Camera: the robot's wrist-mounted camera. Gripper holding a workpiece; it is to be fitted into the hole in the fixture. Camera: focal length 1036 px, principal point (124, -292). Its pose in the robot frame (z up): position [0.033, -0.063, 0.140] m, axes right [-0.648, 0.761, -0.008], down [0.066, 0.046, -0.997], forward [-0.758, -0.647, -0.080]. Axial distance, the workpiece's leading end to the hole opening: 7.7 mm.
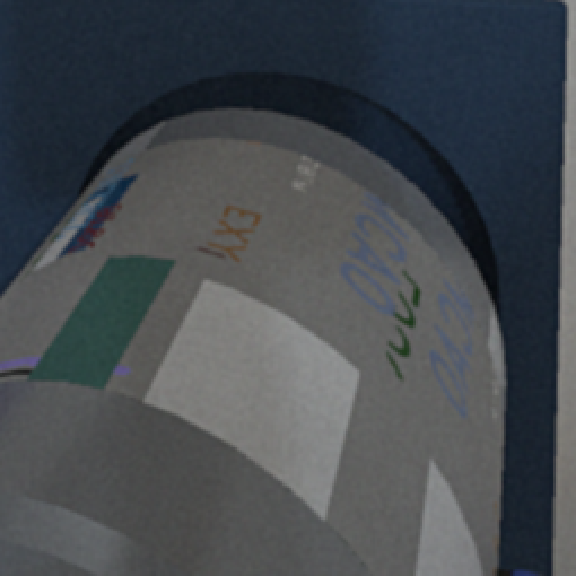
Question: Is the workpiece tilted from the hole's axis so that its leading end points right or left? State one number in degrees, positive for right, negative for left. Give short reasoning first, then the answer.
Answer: Leading end at (273, 315)
30 mm back along its center line: (211, 479)
If it were straight, that would be at (260, 488)
The difference has a component of 50.1 px left
At about 9.02 px/mm, that's 50.1 / 9.02 = 5.6 mm
Its tail end leans asin(5.6 / 30) = 11° that way, so its leading end points right
So: 11

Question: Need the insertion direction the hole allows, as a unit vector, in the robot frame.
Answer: [-0.87, -0.49, 0.00]

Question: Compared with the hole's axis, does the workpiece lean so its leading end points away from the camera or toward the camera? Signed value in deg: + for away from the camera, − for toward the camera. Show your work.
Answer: If it were straight, the workpiece would be seen about 35° from end-on
It's seen about 37° from end-on
Its tail end leans 37 - 35 = 2° away from the camera, so its leading end points toward the camera
So: -2

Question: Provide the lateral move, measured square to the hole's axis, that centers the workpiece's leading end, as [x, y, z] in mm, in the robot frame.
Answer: [0.1, -0.1, 0.3]

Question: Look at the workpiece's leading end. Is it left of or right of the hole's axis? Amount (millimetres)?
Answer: Right, 0.1 mm

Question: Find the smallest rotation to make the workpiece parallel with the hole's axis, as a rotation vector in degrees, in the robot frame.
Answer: [0, 0, 11]
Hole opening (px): (275, 279)
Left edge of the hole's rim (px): (68, 241)
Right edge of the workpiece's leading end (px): (488, 382)
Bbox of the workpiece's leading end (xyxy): [89, 116, 487, 513]
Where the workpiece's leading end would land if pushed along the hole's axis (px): (276, 281)
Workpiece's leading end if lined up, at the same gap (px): (273, 313)
